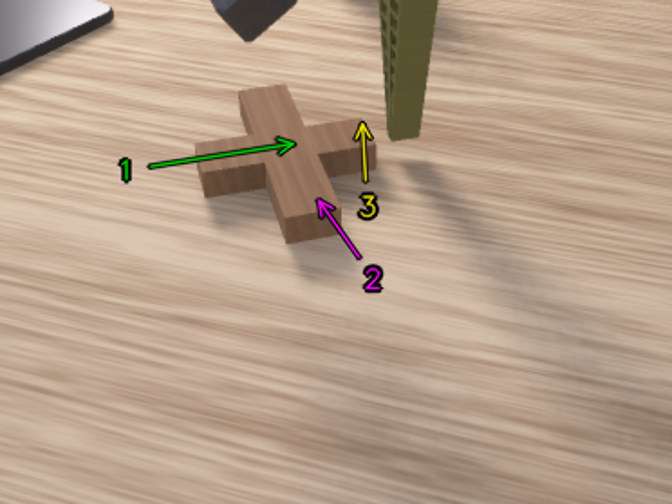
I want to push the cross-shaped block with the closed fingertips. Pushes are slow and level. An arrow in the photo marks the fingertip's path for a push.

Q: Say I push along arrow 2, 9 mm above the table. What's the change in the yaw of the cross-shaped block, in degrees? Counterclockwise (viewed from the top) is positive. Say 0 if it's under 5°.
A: 0
